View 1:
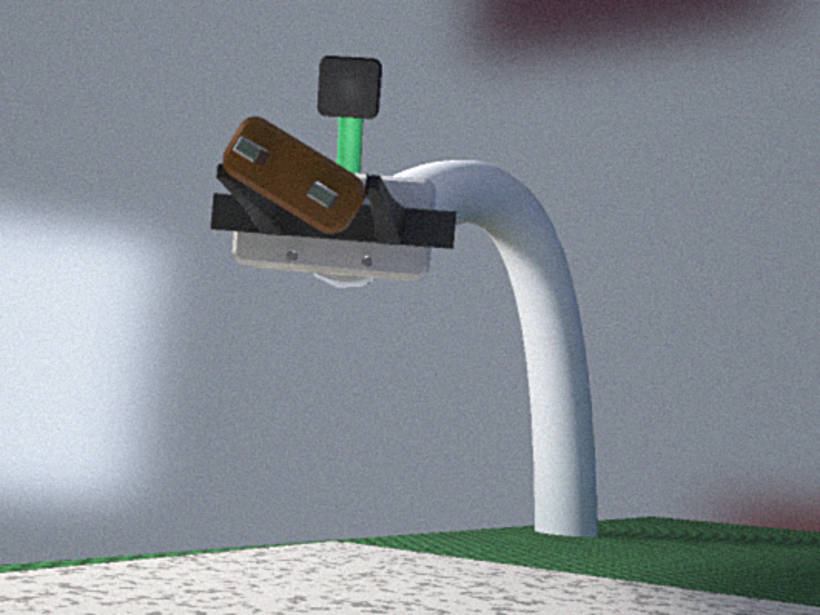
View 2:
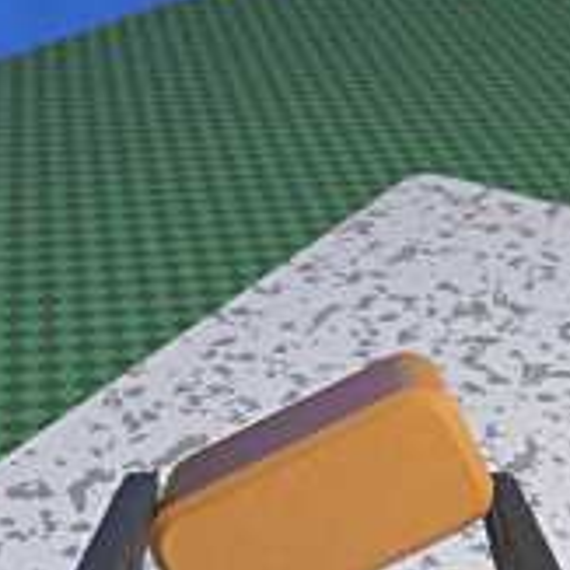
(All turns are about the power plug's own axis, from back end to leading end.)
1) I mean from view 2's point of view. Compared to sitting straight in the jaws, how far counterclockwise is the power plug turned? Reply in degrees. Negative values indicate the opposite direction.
+27
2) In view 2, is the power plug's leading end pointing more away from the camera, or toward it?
Away
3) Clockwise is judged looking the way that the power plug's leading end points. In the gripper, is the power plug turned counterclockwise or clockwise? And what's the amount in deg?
Counterclockwise, 27°
